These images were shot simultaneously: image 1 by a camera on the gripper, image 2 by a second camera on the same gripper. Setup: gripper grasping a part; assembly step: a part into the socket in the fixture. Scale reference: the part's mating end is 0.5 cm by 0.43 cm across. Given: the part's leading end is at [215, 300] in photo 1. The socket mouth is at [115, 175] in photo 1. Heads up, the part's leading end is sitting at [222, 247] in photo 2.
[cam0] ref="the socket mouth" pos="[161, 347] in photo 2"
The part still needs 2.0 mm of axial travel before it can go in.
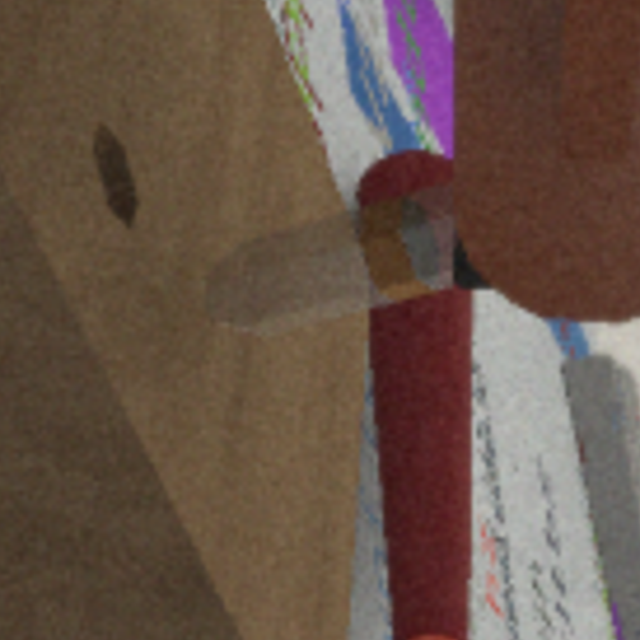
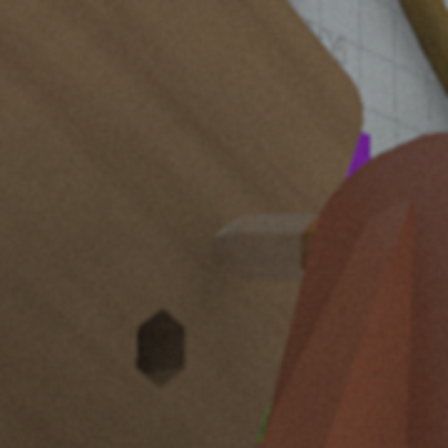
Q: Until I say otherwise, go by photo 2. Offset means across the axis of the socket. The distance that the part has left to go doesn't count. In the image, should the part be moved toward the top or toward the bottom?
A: Bottom
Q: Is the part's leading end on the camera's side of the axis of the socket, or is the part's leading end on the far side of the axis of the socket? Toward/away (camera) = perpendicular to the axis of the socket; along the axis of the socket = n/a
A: Far side
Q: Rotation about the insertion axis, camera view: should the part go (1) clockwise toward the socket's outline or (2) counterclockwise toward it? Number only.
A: 1
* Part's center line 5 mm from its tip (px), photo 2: [272, 247]
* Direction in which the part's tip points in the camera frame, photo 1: [-0.91, 0.19, 0.36]
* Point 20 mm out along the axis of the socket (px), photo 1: [507, 73]
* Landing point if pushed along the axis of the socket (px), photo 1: [179, 309]
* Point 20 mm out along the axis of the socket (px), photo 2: [378, 310]
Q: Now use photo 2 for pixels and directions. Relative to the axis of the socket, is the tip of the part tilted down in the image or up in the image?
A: Up
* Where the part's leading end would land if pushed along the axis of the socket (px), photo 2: [204, 251]
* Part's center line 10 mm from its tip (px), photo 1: [390, 251]
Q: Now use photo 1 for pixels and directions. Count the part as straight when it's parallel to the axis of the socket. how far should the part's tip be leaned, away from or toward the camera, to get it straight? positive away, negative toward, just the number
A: -9°
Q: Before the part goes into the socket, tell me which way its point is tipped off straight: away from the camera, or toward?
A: Away
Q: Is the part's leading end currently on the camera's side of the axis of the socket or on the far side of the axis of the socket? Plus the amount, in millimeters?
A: 4 mm to the far side
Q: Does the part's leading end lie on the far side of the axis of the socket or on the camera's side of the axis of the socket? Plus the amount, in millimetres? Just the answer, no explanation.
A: 4 mm to the far side
